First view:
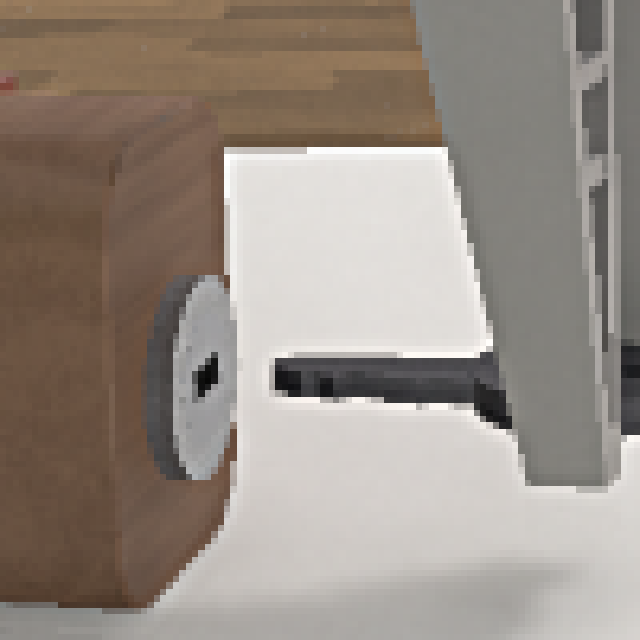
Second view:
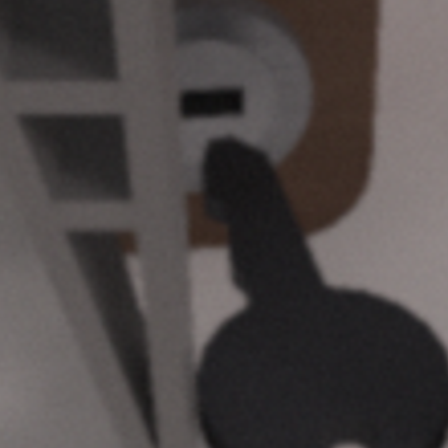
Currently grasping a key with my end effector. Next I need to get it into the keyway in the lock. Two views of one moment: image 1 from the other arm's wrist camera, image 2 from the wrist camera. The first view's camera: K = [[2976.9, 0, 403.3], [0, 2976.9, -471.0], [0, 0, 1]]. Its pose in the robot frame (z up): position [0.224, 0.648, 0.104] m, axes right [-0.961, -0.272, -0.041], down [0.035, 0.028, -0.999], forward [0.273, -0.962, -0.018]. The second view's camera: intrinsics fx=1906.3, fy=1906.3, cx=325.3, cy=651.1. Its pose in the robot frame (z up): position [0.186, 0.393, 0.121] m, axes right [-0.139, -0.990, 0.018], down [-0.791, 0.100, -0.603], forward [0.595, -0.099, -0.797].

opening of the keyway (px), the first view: (206, 377)
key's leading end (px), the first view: (272, 376)
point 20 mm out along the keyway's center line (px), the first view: (408, 386)
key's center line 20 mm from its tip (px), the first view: (482, 383)
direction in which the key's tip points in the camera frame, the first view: [-0.99, -0.01, 0.10]
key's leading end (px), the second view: (219, 148)
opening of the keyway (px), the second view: (203, 103)
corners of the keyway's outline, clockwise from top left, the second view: (160, 91), (243, 86), (244, 115), (162, 120)
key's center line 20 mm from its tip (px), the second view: (291, 315)
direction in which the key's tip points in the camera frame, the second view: [-0.31, -0.79, 0.53]
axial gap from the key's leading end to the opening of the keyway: 6 mm
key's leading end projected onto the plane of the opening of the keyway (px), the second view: (211, 101)
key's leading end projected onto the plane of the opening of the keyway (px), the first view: (208, 373)
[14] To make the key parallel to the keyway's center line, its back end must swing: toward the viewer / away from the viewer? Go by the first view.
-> toward
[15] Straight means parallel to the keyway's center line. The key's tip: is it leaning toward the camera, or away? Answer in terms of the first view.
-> toward
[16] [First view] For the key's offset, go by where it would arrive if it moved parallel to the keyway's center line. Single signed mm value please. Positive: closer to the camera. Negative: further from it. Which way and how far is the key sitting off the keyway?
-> -1
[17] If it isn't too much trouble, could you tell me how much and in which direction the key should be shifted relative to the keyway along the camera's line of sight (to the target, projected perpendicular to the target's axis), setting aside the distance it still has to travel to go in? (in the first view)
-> 1 mm toward the camera
